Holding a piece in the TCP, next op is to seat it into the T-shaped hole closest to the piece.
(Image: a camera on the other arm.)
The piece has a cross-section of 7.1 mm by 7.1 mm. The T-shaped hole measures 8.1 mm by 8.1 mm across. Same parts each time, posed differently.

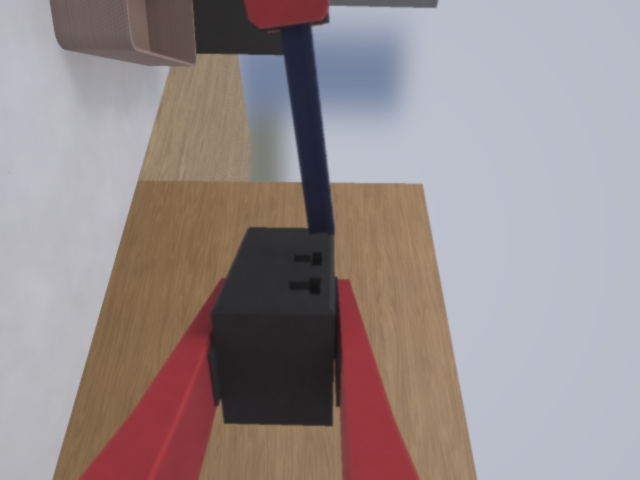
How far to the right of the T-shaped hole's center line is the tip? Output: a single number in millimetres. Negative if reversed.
4.0

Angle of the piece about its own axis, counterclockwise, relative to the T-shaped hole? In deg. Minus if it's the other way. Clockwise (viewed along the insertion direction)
0.0
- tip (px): (322, 231)

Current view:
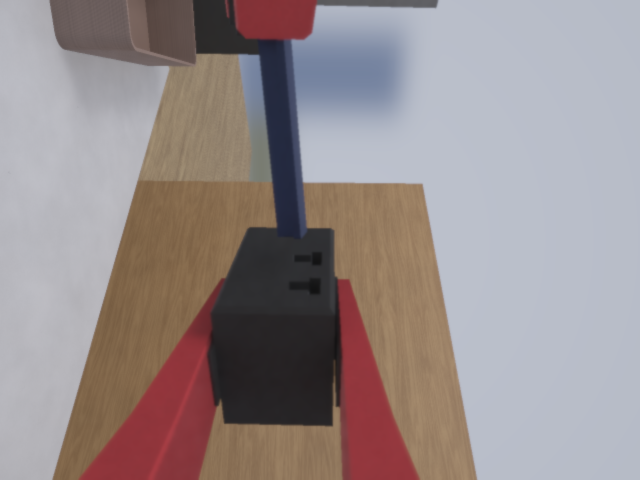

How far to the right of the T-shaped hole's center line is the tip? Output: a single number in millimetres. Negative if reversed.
-4.3

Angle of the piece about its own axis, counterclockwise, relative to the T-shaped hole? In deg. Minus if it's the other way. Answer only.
-9.9
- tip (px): (291, 235)

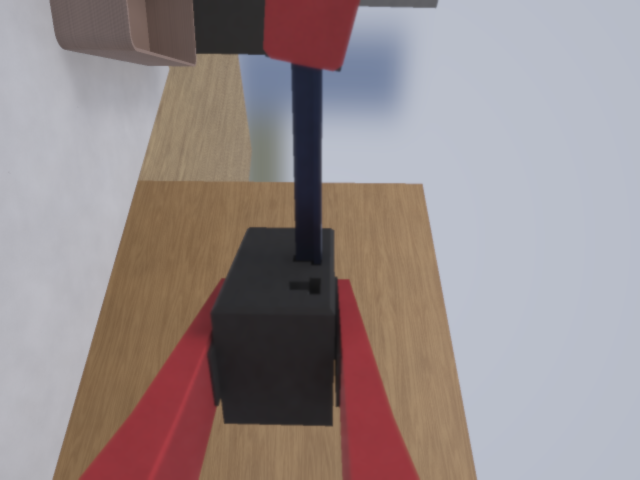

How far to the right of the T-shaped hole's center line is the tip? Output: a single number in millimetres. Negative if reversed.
0.3

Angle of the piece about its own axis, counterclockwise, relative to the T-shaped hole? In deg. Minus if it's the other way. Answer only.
0.0
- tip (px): (308, 258)

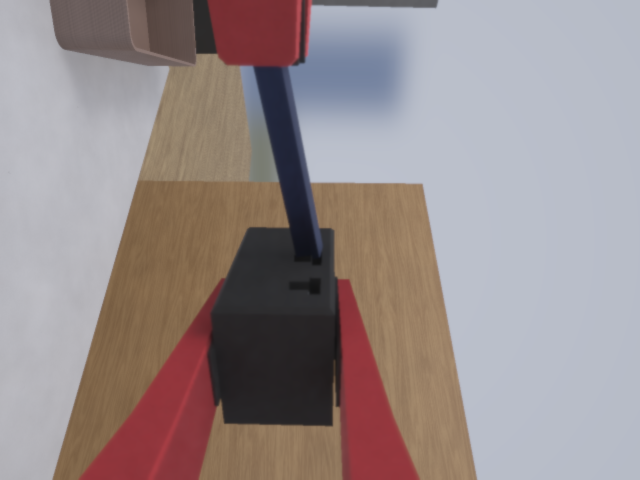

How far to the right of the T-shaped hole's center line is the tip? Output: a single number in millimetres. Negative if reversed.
0.4

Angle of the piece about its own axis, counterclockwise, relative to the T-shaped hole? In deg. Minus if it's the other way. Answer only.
-6.2
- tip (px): (309, 253)

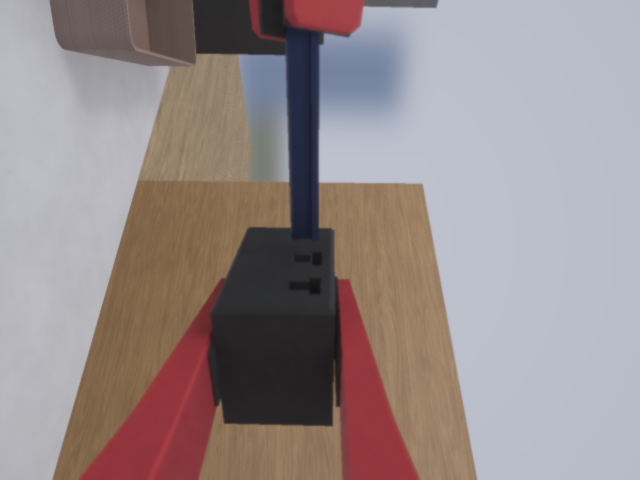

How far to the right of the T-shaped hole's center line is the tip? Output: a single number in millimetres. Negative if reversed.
-0.9

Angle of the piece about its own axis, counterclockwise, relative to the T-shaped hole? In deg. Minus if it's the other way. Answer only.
14.1
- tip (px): (303, 236)

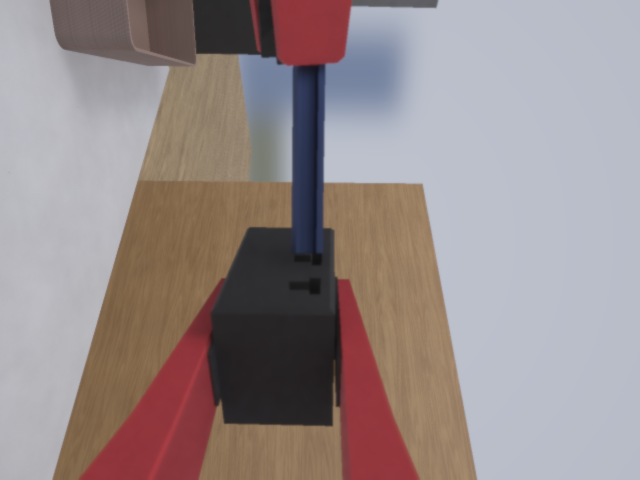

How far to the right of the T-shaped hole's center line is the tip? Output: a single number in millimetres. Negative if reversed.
-0.6

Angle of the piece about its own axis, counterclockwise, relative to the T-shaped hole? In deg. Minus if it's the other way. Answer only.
29.3
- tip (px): (305, 252)

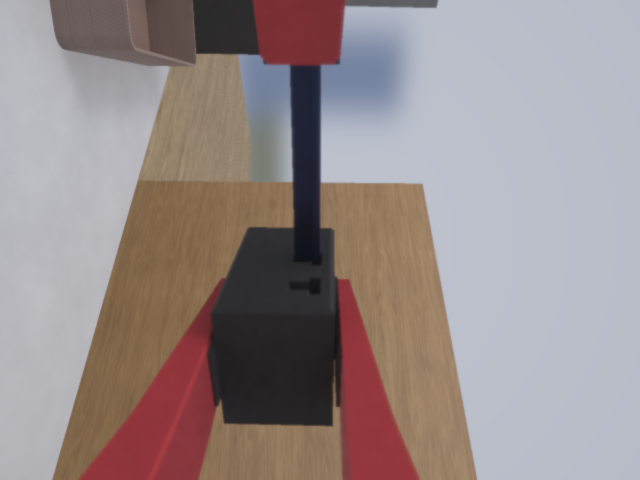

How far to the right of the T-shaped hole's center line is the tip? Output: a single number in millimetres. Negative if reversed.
0.0

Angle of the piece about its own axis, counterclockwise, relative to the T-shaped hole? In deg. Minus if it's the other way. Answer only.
0.0
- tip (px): (307, 258)
